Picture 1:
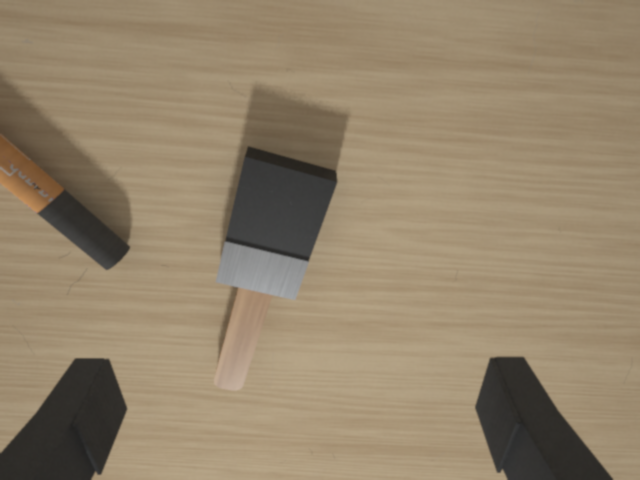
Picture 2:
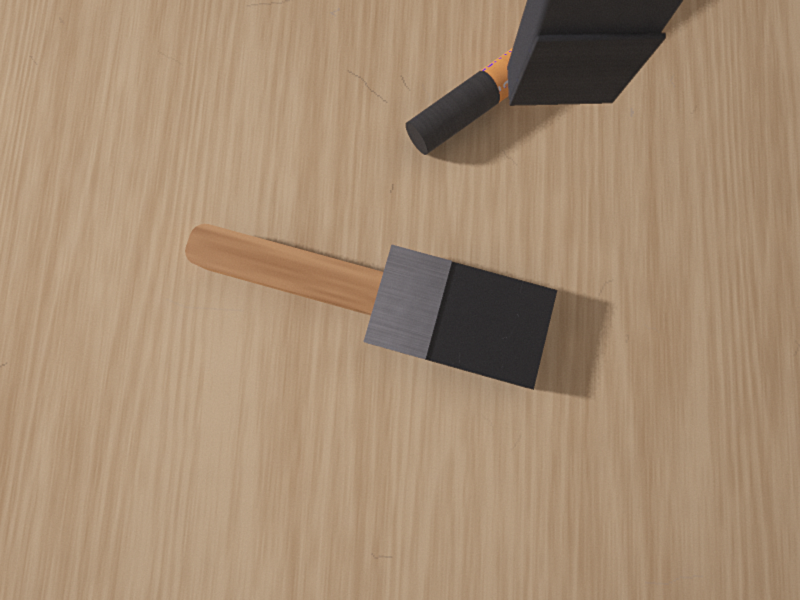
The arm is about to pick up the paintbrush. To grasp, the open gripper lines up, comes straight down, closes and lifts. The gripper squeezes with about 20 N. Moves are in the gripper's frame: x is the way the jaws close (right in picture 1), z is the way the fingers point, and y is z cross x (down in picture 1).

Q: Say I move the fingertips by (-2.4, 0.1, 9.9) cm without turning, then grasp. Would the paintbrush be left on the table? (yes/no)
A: no
